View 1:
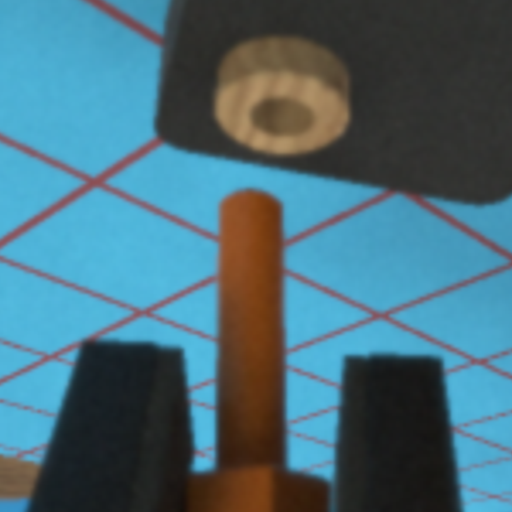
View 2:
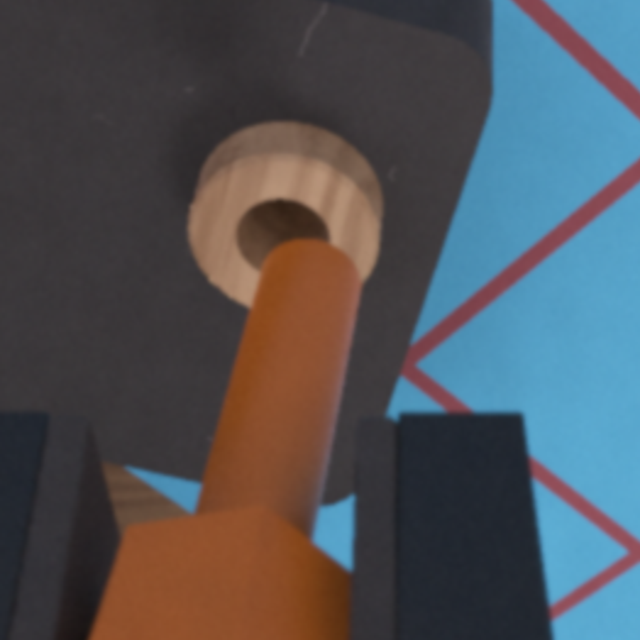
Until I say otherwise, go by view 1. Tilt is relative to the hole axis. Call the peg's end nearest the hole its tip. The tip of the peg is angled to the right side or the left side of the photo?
It is angled to the left side.

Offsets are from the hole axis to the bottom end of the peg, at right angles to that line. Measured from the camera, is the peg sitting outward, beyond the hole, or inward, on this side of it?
Outward

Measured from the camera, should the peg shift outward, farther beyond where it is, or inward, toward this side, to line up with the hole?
Inward

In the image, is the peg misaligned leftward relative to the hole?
Yes

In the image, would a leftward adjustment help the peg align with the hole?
No

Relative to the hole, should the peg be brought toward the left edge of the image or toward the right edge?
It should be brought toward the right edge.
